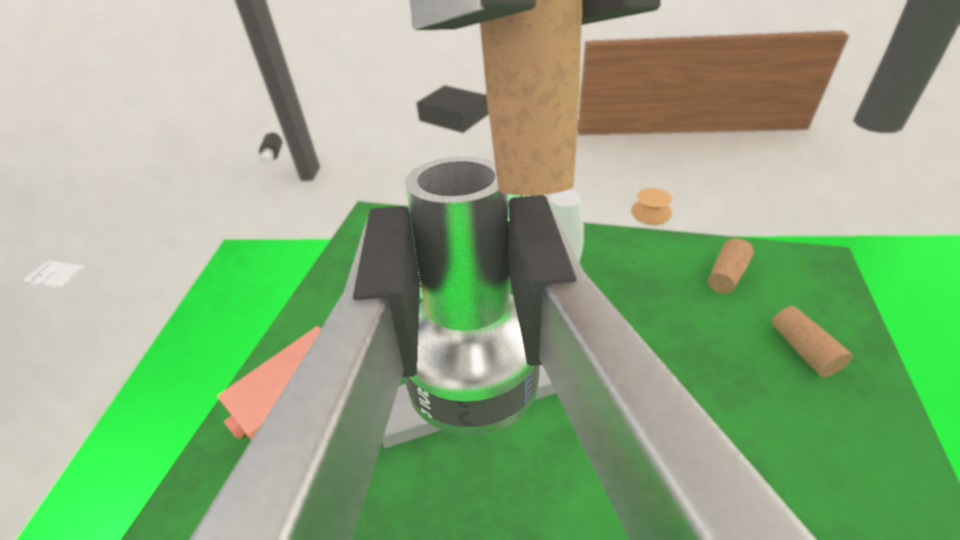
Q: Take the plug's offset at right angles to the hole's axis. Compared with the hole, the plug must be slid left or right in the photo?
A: Left

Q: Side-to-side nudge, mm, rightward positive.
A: -17.2 mm

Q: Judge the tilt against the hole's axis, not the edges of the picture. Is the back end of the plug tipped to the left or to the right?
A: left

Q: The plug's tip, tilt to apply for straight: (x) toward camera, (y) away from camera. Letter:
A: y

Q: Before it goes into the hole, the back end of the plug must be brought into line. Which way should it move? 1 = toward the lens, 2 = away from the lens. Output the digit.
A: 1

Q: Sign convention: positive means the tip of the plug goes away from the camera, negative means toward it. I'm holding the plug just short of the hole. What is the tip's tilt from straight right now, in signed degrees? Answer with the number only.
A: -16

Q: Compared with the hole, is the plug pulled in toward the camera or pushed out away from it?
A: Pulled in
